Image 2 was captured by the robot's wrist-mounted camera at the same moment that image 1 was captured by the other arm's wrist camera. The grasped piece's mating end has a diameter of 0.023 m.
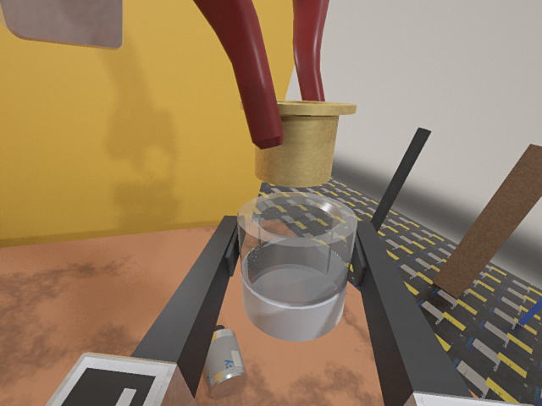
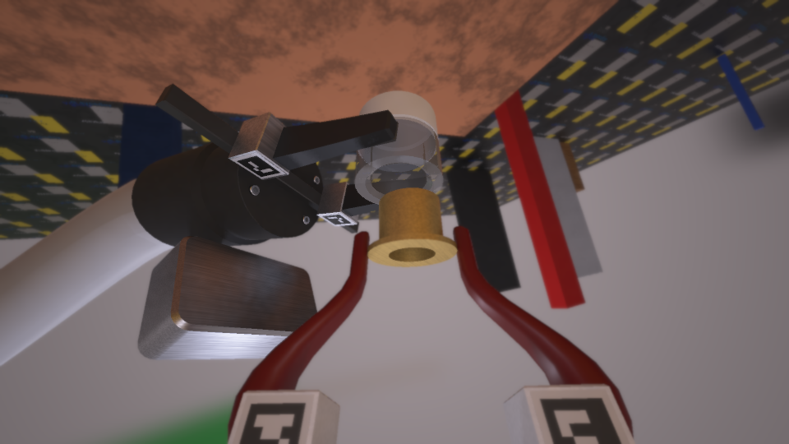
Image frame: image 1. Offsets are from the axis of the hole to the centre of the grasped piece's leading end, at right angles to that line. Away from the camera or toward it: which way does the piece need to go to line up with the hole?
toward

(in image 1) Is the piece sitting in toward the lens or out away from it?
out

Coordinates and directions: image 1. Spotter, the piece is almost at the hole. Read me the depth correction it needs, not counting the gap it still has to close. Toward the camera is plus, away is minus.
+4.6 mm

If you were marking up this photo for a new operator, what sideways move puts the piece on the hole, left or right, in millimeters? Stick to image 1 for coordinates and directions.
Right, 1.6 mm

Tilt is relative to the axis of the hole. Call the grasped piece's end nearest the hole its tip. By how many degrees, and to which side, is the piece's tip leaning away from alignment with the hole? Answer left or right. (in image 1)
2.0 degrees, left

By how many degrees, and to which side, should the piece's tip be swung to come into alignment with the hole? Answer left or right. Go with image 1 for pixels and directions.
2.0 degrees, right
